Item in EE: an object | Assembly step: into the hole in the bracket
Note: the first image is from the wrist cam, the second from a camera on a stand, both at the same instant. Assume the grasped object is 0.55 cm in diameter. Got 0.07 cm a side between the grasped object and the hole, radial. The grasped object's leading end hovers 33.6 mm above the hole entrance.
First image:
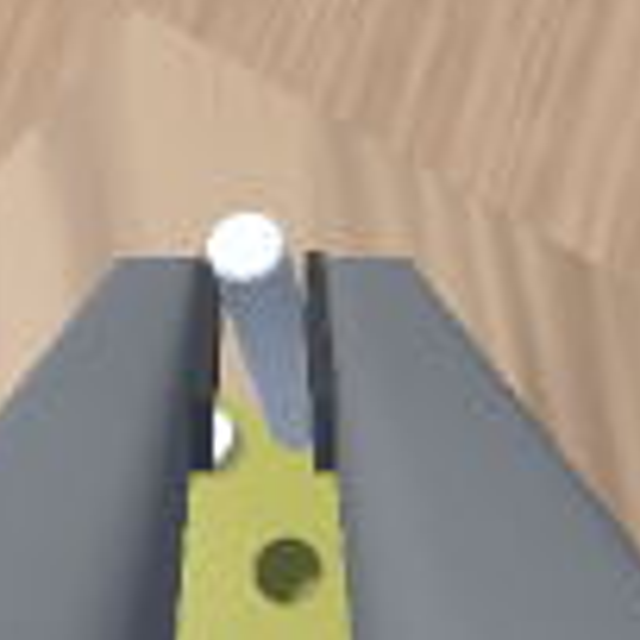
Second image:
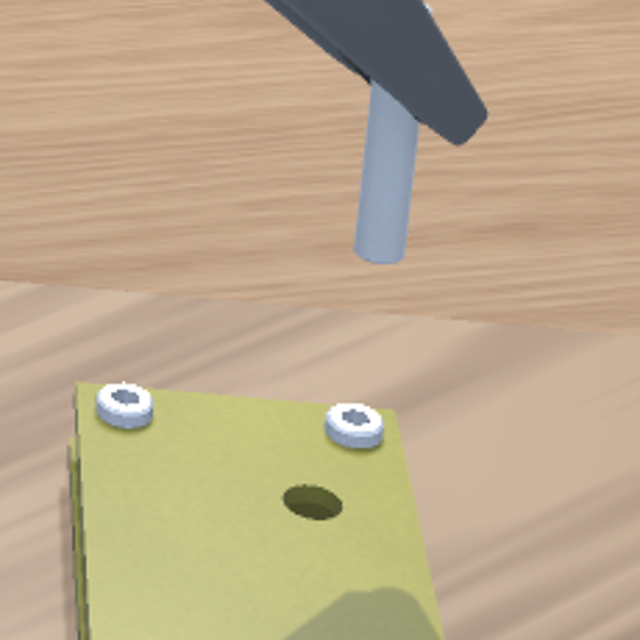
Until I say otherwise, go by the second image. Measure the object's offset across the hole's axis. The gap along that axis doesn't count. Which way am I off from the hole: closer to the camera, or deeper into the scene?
Closer to the camera.

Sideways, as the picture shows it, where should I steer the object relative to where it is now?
Further left

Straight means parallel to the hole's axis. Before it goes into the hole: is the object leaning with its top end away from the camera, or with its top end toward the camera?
away

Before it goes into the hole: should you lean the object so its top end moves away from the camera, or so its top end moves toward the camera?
toward

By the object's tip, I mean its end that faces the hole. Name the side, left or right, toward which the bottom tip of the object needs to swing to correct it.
left

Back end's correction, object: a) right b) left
a
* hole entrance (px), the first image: (287, 571)
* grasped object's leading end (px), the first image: (301, 421)
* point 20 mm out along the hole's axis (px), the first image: (274, 499)
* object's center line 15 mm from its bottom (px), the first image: (275, 338)
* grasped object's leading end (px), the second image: (378, 254)
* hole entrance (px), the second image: (312, 502)
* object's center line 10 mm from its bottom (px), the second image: (388, 170)
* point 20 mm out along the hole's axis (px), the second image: (333, 351)
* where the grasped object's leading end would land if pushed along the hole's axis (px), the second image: (341, 513)
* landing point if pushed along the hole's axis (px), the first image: (319, 554)
